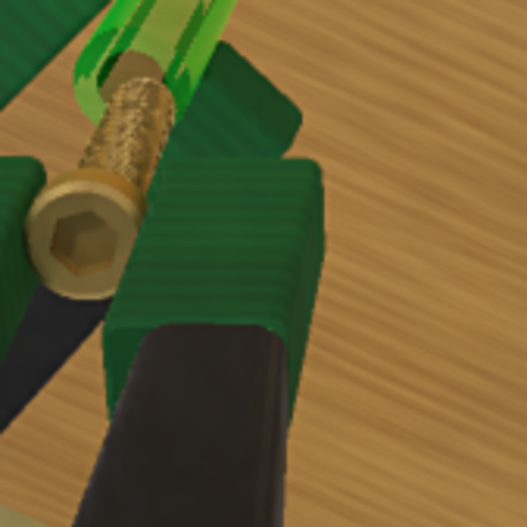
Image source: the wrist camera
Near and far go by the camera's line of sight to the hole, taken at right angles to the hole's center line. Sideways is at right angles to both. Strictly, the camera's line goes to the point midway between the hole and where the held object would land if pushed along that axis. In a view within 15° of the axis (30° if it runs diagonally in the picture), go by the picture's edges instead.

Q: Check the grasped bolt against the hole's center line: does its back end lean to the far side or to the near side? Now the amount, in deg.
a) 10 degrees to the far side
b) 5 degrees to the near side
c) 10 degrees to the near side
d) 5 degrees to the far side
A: b

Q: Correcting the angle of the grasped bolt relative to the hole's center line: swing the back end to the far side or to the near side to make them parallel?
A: Far side

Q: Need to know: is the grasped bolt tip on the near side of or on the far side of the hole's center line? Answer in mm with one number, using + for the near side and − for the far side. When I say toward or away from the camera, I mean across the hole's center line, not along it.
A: -1.0

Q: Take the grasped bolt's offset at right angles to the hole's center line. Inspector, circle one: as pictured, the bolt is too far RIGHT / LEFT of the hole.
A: Right

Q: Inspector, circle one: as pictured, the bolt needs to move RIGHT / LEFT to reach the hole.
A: Left

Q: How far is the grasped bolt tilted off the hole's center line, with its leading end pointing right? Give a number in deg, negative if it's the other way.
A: -1

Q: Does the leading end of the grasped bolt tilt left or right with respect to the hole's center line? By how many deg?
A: Left, 1 degree

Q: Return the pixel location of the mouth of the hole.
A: [131, 83]

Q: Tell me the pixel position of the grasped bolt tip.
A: [144, 107]

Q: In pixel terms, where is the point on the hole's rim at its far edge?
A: [116, 112]

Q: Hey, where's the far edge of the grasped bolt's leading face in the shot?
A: [129, 133]

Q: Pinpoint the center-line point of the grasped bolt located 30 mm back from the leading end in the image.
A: [90, 229]

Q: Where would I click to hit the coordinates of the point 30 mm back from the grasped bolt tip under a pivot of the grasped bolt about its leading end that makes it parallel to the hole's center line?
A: [63, 257]

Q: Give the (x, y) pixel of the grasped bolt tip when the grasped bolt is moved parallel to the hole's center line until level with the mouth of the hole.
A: [145, 104]
